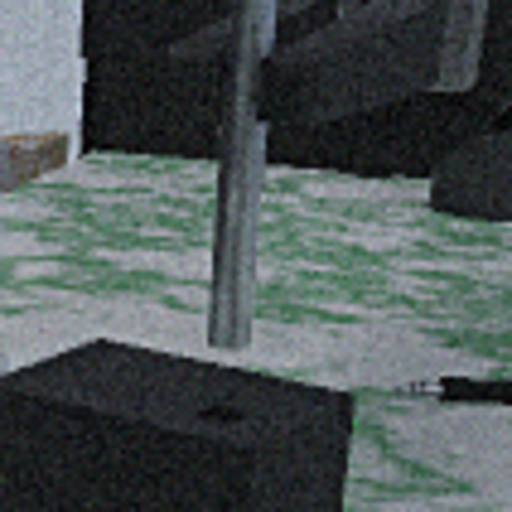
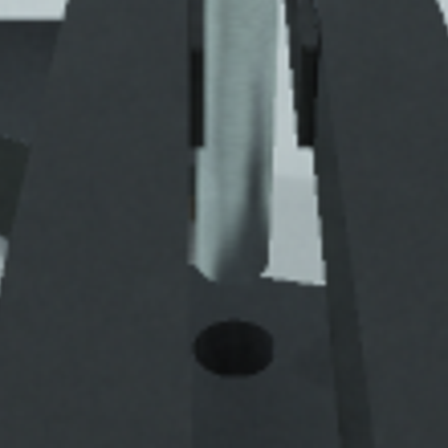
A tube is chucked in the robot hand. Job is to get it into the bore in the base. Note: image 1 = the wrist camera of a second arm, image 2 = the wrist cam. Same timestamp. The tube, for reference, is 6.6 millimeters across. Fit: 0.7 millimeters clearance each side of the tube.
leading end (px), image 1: [228, 343]
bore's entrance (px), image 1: [220, 414]
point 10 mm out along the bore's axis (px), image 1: [225, 352]
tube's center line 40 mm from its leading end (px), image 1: [248, 64]
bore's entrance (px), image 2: [234, 348]
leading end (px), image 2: [232, 260]
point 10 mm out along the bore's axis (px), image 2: [236, 273]
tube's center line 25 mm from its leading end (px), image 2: [238, 38]
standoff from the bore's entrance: 11.4 mm
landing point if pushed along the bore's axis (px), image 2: [230, 347]
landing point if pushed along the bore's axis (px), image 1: [223, 415]
